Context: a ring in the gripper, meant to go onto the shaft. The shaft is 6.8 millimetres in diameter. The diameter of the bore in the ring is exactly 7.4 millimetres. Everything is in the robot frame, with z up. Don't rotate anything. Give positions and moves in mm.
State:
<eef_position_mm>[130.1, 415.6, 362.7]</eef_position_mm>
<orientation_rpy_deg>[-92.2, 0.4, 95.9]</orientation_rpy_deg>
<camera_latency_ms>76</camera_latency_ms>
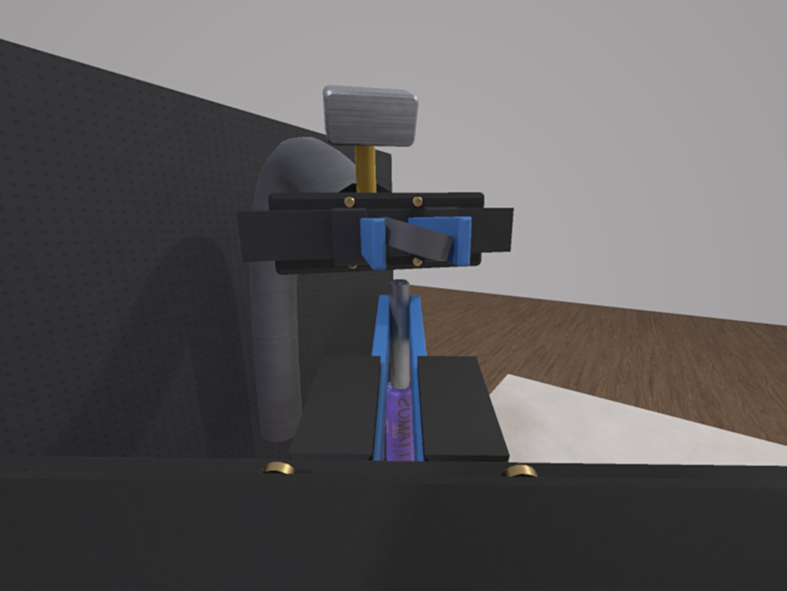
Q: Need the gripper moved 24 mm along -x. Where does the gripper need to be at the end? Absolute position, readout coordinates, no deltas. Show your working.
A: Now at [130.1, 415.6, 362.7]
Move by [-24.0, 0.0, 0.0]
x: 130.1 - 24.0 = 106.1
y: 415.6 + 0.0 = 415.6
z: 362.7 + 0.0 = 362.7
So: [106.1, 415.6, 362.7]
